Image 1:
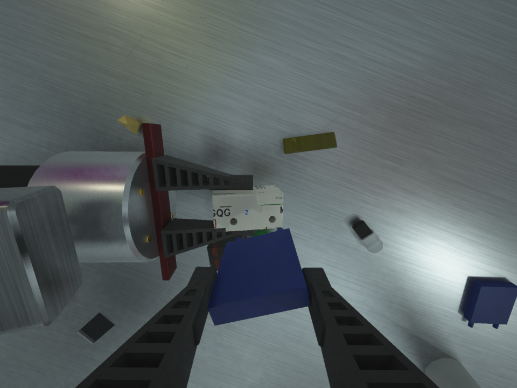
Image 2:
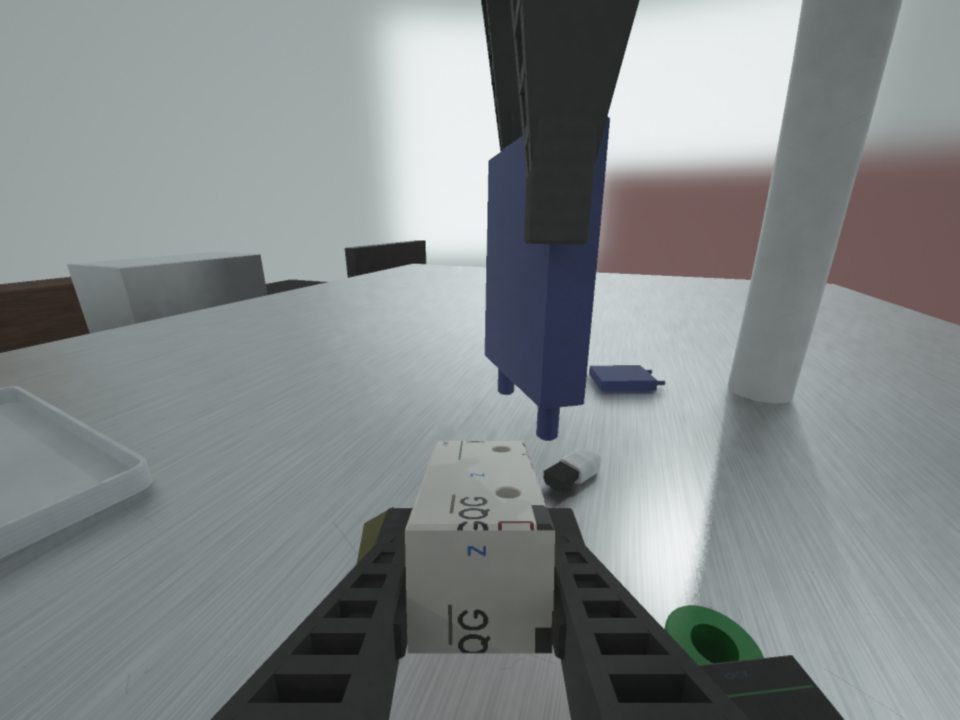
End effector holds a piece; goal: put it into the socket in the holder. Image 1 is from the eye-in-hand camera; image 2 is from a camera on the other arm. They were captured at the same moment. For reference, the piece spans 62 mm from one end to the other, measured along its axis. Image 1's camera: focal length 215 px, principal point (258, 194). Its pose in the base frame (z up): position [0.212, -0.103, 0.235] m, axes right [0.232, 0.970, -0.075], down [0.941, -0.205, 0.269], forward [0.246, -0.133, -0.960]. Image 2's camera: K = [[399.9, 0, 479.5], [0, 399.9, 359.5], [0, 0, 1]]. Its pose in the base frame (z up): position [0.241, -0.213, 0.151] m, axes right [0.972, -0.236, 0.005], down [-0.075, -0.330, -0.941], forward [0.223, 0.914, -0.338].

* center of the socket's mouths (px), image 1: (253, 220)
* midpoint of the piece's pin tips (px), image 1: (259, 235)
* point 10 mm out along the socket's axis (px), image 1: (255, 226)
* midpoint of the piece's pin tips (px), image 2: (523, 412)
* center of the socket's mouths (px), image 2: (504, 467)
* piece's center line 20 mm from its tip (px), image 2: (527, 334)
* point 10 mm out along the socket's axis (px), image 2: (504, 428)
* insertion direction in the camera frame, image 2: [0.00, 0.99, 0.11]
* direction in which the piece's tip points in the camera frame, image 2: [-0.01, 0.96, 0.27]
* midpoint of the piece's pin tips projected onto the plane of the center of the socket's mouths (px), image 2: (523, 464)
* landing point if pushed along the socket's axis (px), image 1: (256, 226)
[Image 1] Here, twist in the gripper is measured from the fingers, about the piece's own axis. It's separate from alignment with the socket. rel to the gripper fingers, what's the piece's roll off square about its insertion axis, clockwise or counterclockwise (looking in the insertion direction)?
counterclockwise
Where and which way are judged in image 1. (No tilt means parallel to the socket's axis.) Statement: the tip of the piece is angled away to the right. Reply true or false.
true
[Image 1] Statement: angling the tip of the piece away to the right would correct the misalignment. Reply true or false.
false
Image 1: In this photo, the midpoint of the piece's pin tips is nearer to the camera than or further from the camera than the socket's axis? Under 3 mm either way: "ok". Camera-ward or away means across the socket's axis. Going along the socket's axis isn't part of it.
further
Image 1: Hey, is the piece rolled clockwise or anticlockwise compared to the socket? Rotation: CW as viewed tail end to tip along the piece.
anticlockwise
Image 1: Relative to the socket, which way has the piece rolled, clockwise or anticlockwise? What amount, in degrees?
anticlockwise, 15°
